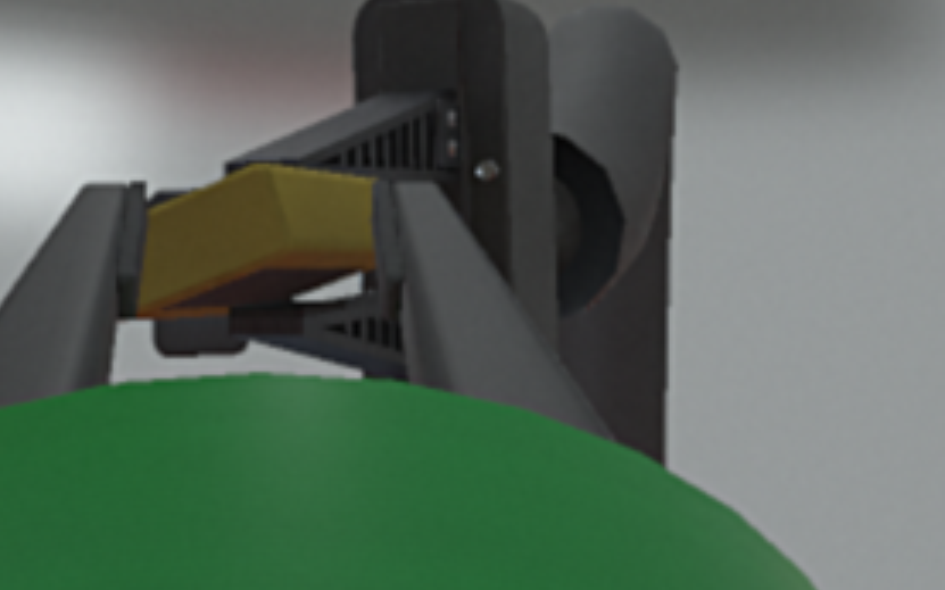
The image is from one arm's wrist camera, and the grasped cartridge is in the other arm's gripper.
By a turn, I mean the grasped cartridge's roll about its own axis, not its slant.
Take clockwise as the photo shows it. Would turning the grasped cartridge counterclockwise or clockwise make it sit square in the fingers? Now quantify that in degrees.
19° clockwise
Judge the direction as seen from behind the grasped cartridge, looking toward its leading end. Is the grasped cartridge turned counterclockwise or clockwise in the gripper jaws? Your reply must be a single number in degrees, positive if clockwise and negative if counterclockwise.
19
